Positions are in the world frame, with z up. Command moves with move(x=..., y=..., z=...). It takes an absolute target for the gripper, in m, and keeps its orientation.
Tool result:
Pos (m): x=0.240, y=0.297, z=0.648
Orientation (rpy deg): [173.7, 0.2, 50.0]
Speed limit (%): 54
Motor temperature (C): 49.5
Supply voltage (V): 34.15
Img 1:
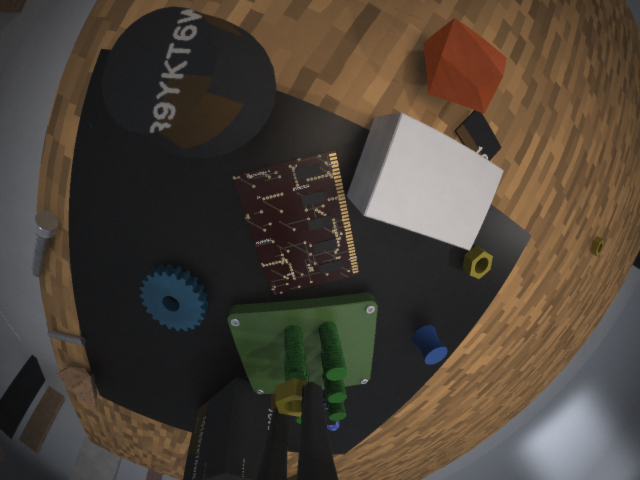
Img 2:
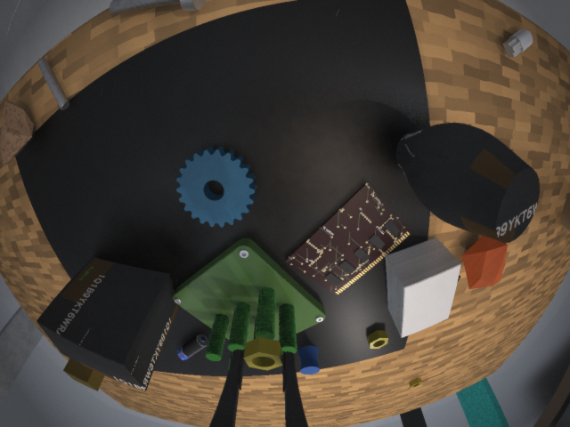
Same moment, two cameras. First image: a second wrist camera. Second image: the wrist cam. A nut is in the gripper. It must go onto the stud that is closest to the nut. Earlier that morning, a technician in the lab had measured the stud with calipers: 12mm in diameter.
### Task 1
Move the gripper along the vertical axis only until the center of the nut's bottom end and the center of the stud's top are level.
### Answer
move(x=0.240, y=0.297, z=0.641)
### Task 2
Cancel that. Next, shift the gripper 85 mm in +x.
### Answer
move(x=0.325, y=0.297, z=0.648)
